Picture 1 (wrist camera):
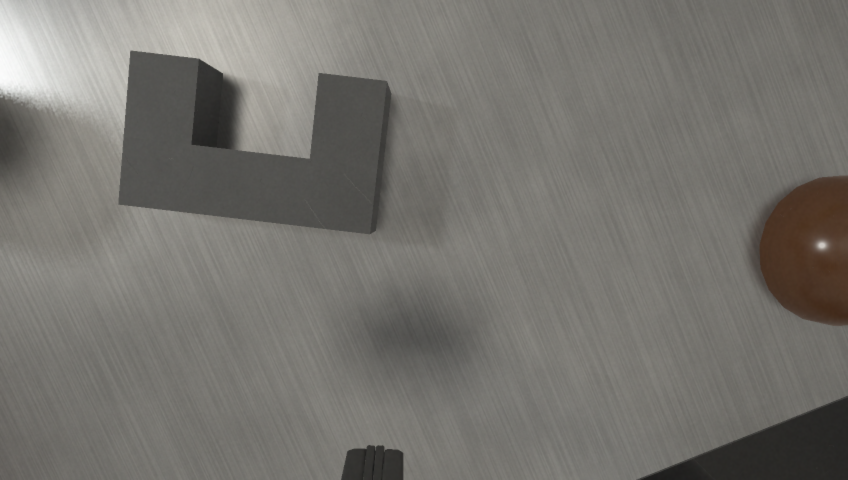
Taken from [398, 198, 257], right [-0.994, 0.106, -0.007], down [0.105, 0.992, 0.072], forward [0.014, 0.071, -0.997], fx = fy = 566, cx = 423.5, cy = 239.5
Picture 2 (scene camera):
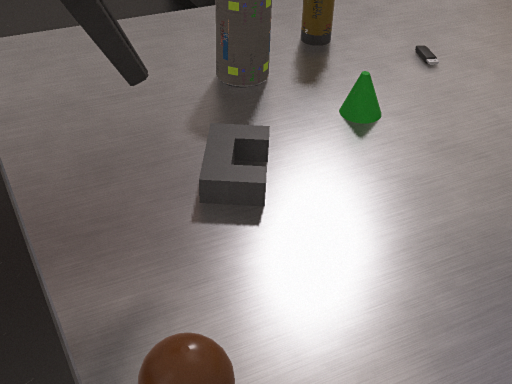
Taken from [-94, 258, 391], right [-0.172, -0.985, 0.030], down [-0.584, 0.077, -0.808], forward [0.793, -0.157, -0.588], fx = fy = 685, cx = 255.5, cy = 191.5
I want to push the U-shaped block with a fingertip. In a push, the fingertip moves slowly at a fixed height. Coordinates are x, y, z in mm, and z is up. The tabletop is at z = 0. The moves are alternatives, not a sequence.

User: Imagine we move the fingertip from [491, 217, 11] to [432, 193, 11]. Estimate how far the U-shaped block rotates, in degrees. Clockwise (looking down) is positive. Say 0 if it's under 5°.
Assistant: -17

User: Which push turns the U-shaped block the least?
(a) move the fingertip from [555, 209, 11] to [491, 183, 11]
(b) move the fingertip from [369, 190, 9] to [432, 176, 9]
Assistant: (b)

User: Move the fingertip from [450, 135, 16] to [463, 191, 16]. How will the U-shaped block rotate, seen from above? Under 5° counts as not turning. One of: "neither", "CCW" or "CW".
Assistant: CW

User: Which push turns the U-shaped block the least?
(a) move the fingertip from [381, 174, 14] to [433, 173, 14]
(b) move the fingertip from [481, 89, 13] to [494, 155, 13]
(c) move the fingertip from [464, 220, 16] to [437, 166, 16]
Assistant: (a)

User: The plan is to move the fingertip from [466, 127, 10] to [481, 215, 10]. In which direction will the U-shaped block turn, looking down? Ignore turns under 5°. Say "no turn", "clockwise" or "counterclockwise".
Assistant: counterclockwise

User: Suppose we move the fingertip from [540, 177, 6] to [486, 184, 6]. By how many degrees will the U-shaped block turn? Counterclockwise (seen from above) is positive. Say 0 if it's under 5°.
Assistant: 14

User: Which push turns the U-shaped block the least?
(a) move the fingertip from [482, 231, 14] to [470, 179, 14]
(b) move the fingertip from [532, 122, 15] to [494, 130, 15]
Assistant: (a)
